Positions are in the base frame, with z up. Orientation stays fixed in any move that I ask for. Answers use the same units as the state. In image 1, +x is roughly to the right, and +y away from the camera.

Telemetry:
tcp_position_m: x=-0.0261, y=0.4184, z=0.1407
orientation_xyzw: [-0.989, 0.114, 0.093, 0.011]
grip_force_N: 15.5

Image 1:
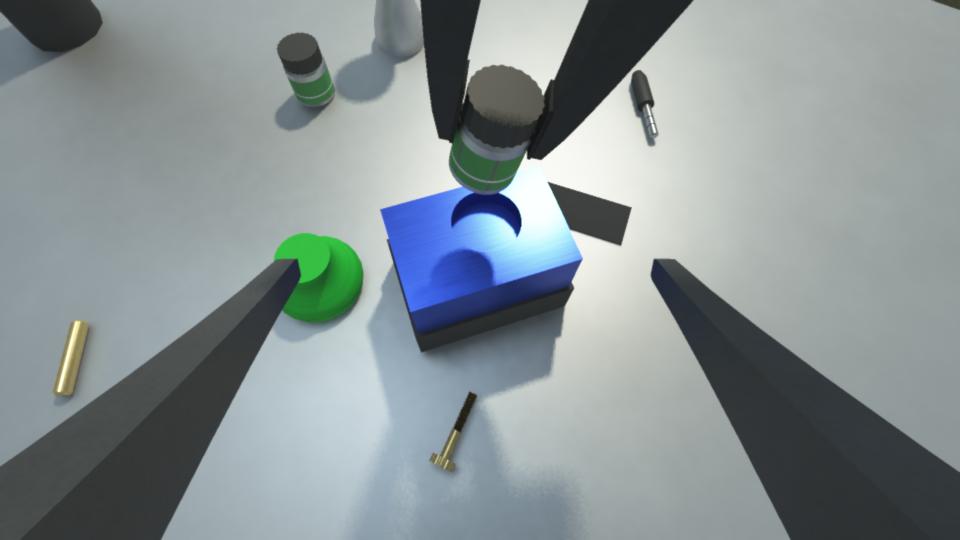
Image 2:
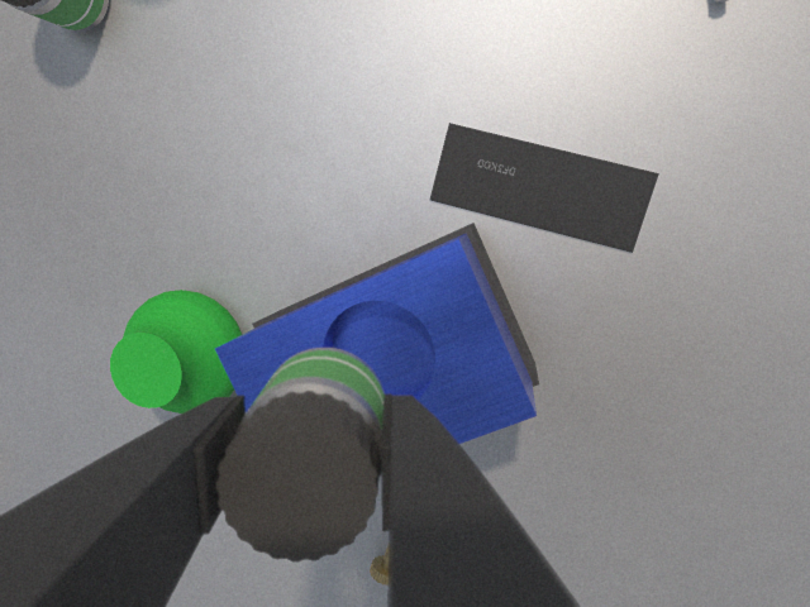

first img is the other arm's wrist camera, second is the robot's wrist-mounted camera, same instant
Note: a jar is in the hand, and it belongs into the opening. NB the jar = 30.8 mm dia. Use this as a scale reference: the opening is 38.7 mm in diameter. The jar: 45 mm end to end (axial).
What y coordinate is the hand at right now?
0.4184 m

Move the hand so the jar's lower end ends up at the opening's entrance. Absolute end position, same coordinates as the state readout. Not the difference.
x=-0.0226, y=0.4175, z=0.0950
